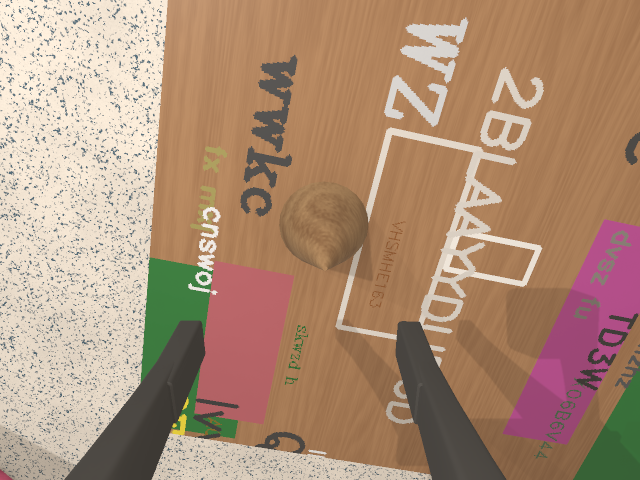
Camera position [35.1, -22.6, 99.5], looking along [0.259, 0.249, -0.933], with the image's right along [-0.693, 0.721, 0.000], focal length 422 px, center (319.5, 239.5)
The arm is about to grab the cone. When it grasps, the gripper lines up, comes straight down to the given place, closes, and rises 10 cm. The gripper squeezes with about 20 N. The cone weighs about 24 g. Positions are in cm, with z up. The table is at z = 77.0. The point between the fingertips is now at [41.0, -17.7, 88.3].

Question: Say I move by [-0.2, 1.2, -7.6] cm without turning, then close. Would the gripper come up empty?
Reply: No

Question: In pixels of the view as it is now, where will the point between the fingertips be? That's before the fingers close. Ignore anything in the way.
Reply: [328, 259]

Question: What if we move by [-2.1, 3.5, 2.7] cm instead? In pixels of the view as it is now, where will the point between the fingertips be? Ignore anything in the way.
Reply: [448, 428]

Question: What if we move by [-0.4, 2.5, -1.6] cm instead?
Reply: [361, 345]

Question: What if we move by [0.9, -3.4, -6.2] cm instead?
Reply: [234, 222]

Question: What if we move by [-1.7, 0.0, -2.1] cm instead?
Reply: [335, 274]

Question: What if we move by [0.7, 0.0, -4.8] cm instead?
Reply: [294, 283]

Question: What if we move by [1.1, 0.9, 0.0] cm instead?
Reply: [298, 374]

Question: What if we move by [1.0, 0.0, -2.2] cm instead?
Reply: [284, 320]

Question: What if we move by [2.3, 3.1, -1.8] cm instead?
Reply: [321, 395]
